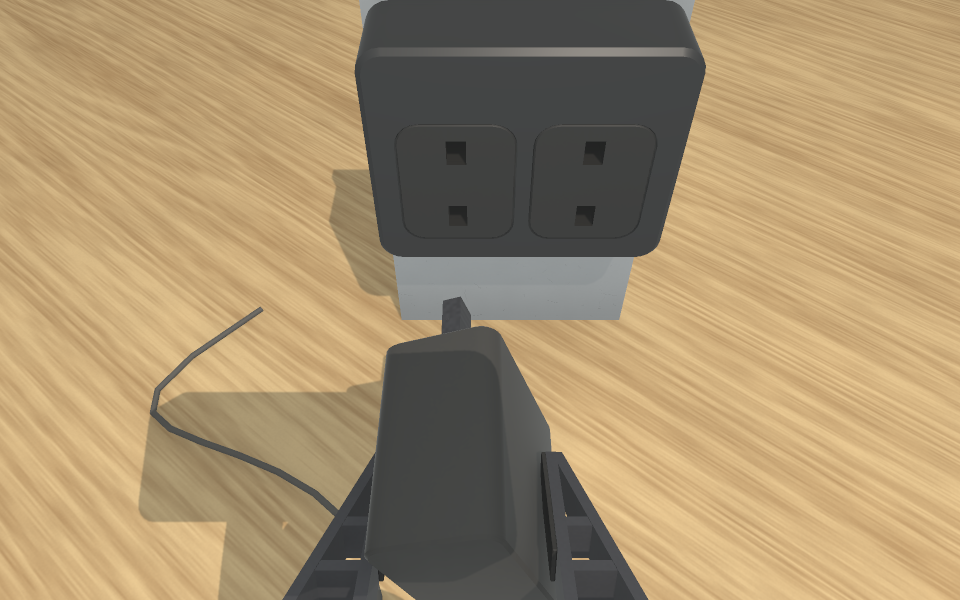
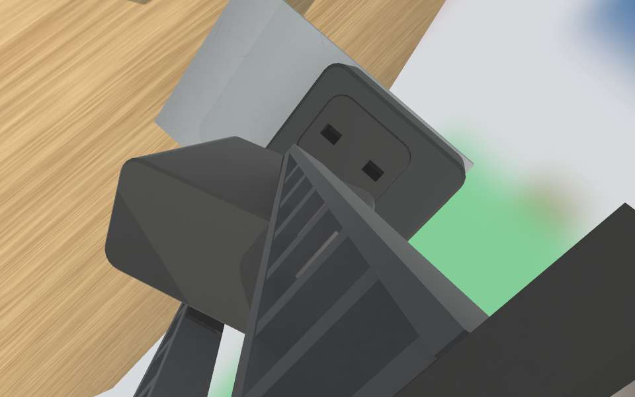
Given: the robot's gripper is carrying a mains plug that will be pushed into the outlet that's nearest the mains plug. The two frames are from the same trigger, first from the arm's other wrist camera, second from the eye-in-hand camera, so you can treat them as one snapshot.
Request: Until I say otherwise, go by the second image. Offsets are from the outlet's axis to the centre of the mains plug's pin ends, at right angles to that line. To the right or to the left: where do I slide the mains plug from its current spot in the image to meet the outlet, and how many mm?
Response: To the right, 2.6 mm
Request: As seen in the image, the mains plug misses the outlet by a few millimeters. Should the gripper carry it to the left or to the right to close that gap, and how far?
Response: To the right, 2.6 mm
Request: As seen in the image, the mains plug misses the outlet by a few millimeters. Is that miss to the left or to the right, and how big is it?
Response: To the left, 2.6 mm
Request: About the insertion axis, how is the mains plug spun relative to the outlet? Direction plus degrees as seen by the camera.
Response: CCW 19°
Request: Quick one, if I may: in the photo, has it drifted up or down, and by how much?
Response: Down, 4.4 mm
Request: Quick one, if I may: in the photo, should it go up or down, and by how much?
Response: Up, 4.4 mm
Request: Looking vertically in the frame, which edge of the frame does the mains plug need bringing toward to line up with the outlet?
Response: The top edge
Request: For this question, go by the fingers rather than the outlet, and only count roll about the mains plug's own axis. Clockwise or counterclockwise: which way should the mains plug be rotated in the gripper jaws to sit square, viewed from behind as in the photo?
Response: Clockwise
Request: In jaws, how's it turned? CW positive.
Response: -19°
